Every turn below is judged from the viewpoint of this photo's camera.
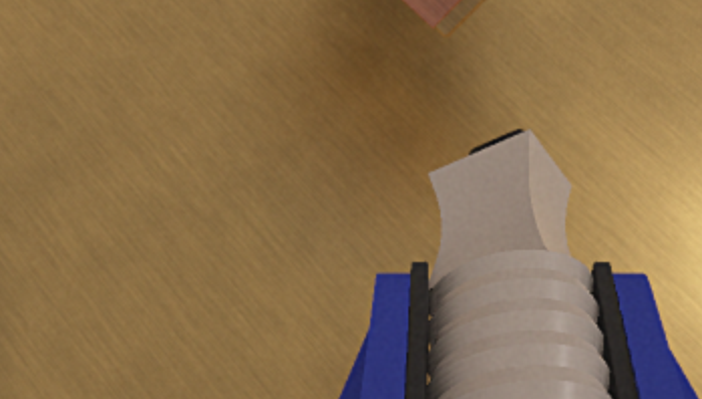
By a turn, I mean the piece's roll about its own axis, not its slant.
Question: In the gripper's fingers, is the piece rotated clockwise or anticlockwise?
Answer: anticlockwise
